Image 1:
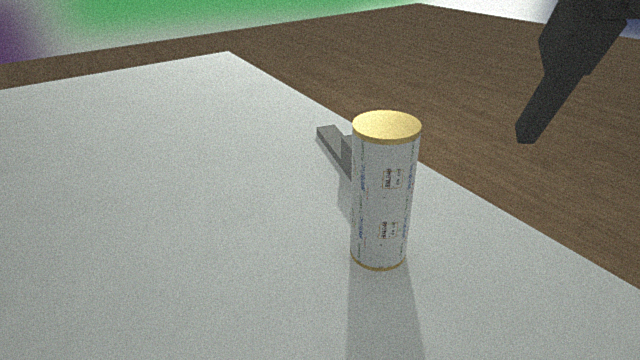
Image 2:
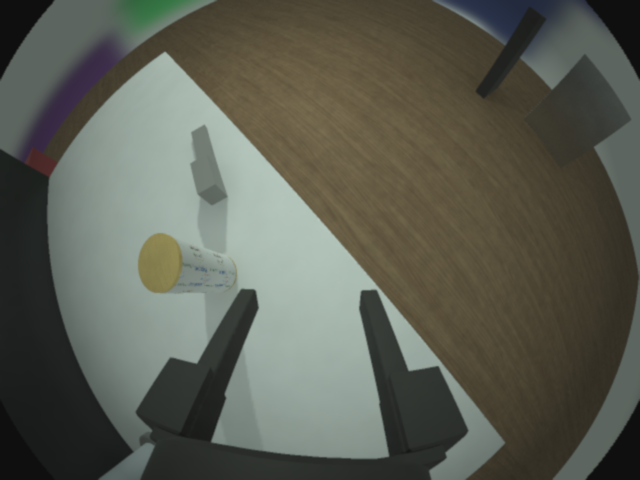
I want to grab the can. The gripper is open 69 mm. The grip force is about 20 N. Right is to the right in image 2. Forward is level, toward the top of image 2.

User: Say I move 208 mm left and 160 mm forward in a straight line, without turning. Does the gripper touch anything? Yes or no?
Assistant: No
